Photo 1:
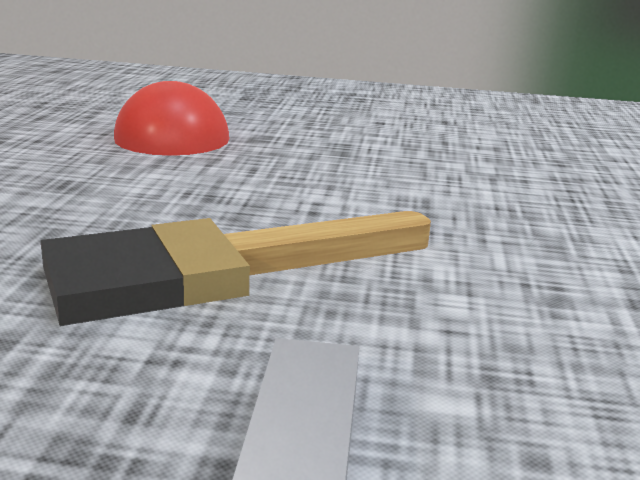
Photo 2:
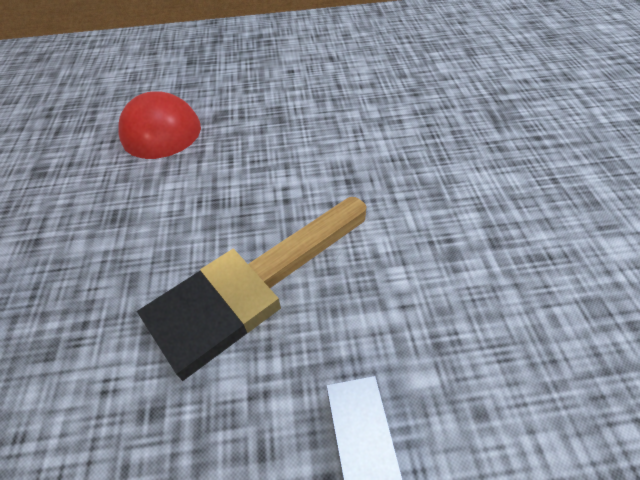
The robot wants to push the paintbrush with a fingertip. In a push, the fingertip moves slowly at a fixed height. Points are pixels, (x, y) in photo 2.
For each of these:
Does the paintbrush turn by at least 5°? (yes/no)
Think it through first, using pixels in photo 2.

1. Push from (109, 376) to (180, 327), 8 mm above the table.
Center of mass: (250, 282)
The line of the push goes through the center of mass.
That leaves almost no lever to turn it.
Answer: no
